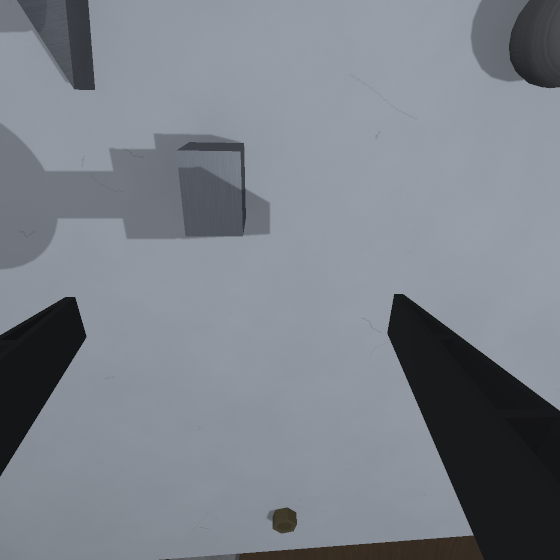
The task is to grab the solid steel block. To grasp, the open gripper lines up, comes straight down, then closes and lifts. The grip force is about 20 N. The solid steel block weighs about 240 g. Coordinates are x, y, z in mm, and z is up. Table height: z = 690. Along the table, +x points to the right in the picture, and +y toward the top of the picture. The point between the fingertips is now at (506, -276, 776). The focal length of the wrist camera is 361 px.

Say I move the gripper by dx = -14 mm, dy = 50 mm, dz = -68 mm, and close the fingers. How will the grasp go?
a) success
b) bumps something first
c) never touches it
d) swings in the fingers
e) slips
a

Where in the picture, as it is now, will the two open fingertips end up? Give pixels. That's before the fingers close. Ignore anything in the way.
(89, 138) and (328, 139)

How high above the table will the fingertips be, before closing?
18 mm

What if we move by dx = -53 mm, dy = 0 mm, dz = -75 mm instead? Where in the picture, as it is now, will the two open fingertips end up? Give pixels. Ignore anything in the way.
(43, 239) and (248, 239)

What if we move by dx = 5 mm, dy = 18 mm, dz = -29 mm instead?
(115, 237) and (385, 236)

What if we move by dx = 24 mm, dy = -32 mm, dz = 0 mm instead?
(166, 387) and (439, 382)

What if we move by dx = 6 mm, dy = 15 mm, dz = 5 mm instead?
(80, 283) and (420, 281)

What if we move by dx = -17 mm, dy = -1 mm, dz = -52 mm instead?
(95, 258) and (321, 257)
